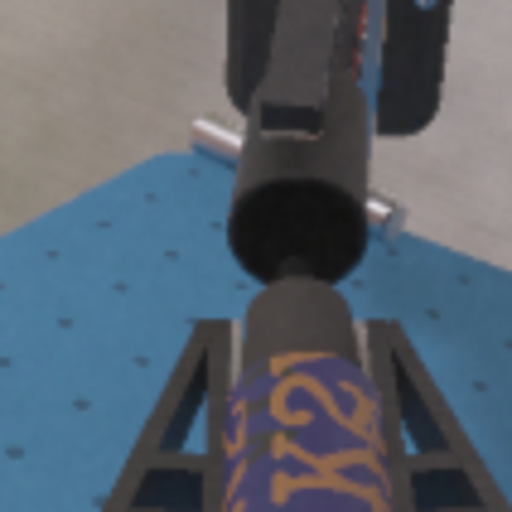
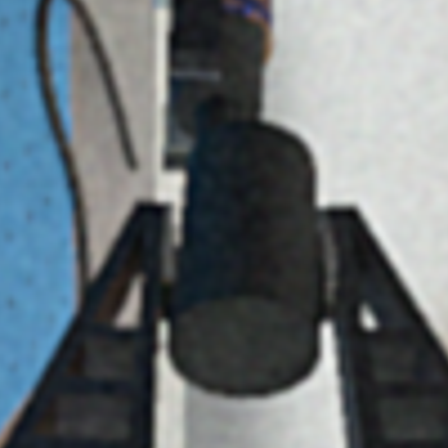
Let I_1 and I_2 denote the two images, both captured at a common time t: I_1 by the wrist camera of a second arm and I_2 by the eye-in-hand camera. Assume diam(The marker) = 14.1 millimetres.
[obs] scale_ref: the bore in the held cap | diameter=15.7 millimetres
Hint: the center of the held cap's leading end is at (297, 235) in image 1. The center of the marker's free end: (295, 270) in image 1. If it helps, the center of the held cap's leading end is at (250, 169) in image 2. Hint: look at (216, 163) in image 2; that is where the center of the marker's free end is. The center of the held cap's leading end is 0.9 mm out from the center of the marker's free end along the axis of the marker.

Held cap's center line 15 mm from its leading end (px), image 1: (303, 175)
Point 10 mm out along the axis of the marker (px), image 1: (293, 225)
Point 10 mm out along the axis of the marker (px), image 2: (215, 217)
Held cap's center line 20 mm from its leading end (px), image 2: (246, 274)
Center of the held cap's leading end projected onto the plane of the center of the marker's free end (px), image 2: (250, 164)
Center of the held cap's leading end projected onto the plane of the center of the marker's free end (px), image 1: (297, 239)
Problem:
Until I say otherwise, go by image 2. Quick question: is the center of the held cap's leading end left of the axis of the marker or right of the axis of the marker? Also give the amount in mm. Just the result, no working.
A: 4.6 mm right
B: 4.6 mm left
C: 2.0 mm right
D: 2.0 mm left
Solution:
A
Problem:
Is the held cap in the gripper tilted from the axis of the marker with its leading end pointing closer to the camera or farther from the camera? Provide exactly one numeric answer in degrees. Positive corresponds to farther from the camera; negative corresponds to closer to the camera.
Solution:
5
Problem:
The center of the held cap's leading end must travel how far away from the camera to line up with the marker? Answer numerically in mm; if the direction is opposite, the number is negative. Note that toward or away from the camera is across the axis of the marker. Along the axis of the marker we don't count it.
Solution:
-0.2
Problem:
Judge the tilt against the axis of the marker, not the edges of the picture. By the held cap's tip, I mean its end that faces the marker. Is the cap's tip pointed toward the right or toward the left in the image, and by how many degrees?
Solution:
Toward the right, 2°
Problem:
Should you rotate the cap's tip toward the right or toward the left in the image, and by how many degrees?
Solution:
Toward the left, 2°
